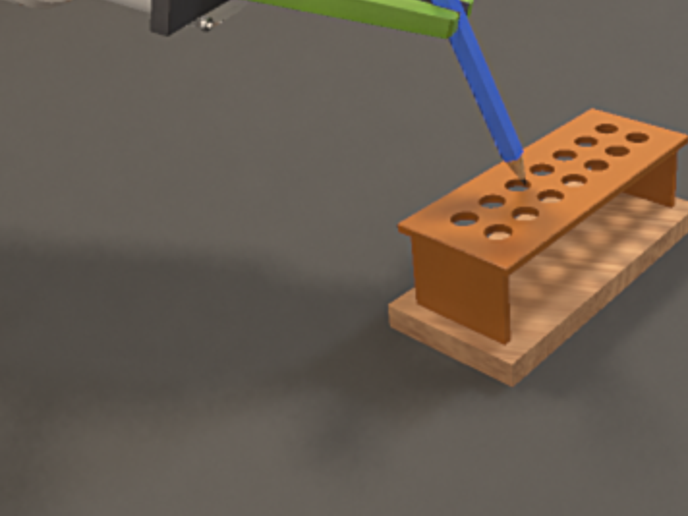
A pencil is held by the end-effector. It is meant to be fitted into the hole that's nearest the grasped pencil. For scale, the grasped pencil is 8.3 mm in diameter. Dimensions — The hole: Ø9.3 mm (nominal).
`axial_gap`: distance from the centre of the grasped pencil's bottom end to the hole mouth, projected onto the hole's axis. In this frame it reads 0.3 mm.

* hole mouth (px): (517, 184)
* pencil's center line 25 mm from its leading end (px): (501, 128)
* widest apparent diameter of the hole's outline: 27 px
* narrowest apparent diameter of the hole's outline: 13 px
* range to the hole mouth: 32.7 cm
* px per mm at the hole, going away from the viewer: 1.4
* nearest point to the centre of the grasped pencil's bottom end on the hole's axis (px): (517, 184)
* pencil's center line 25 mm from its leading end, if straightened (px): (523, 118)
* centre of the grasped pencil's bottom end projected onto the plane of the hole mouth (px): (525, 185)
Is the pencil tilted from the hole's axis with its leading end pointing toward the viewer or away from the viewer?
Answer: away
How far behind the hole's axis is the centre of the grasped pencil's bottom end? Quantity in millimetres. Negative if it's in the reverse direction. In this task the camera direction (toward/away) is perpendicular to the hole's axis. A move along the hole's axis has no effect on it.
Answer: -0.6
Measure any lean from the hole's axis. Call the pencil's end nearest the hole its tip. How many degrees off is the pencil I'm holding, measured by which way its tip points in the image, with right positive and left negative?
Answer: 18°
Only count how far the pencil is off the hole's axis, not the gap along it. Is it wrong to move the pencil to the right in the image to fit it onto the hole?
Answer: Yes
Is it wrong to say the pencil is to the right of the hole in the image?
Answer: No
